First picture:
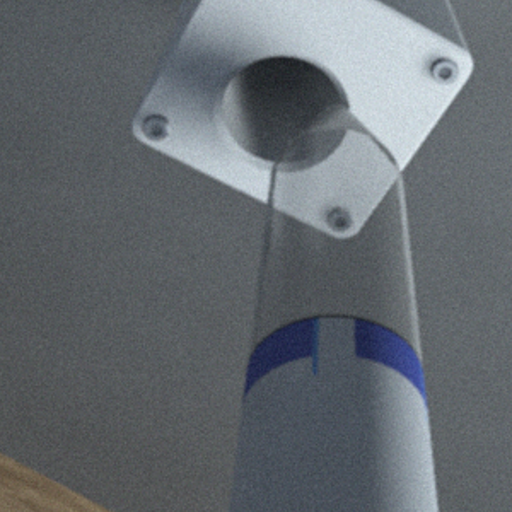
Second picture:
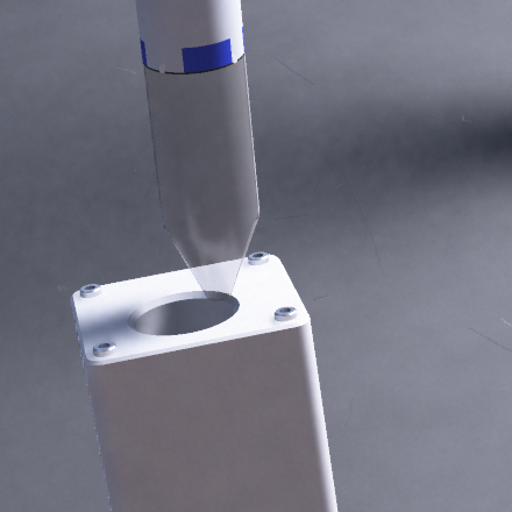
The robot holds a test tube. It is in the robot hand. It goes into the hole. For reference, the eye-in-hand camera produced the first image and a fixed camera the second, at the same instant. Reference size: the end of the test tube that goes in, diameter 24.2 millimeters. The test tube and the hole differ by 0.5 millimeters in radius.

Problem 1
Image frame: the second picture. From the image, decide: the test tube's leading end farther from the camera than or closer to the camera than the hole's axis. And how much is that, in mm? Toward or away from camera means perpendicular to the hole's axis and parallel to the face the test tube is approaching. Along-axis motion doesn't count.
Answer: farther, 6.2 mm

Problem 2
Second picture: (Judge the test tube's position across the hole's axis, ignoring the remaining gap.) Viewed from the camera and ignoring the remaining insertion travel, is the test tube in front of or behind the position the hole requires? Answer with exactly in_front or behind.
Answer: behind

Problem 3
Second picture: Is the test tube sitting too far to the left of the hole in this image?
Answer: No

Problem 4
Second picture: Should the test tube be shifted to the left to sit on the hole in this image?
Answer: Yes

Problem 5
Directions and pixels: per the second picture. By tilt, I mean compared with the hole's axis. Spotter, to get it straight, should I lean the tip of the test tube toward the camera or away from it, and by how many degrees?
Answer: Toward the camera, 5°

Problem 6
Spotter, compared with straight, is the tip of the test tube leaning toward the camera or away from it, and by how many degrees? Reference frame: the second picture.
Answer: Away from the camera, 5°
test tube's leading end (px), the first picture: (336, 116)
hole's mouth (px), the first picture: (282, 114)
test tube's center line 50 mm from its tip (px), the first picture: (335, 302)
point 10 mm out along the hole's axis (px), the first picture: (279, 138)
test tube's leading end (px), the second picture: (219, 295)
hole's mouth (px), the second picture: (183, 312)
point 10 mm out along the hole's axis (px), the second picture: (177, 275)
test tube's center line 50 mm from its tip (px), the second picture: (199, 109)
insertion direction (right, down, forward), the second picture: [0.14, 0.92, 0.37]
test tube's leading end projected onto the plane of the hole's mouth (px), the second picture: (219, 297)
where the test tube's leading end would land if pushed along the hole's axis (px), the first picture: (336, 115)
